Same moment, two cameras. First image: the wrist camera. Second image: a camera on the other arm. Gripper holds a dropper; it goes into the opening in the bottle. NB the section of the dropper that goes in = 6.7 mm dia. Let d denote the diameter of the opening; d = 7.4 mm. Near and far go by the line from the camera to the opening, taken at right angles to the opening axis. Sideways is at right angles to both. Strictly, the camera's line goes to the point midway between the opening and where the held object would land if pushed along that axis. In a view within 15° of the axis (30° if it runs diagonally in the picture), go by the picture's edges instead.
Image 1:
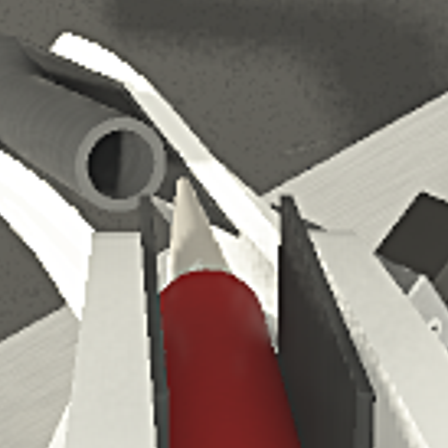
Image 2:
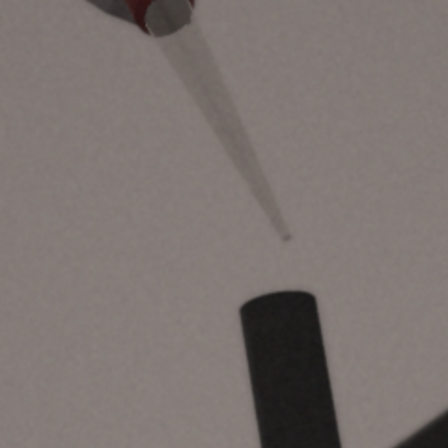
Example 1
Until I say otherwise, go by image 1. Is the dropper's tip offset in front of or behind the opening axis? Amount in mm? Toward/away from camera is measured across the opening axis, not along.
behind, 4 mm
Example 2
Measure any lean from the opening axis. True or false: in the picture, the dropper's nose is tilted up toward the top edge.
True
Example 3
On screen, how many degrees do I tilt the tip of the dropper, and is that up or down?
13°, down
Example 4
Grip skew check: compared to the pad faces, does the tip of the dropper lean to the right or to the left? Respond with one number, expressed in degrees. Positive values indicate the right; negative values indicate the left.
0
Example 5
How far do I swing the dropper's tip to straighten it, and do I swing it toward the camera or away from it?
14°, toward the camera
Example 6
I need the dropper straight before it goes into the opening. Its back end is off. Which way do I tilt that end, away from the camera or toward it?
Away from the camera.
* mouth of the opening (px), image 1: [121, 164]
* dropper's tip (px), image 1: [183, 184]
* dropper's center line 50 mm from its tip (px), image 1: [215, 375]
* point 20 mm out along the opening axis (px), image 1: [188, 201]
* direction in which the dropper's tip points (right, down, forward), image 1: [0.01, -0.26, 0.97]
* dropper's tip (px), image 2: [287, 238]
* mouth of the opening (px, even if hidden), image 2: [277, 305]
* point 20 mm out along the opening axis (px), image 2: [253, 158]
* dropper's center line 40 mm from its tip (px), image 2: [165, 9]
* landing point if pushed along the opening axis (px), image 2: [296, 291]
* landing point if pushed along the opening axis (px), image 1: [160, 172]
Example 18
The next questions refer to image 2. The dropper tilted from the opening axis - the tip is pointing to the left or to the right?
right
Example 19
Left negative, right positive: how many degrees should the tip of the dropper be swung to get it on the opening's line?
-16°
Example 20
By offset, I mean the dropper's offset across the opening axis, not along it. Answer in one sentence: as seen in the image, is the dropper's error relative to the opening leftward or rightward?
Its error is rightward.
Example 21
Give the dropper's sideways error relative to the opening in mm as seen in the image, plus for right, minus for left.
+3 mm
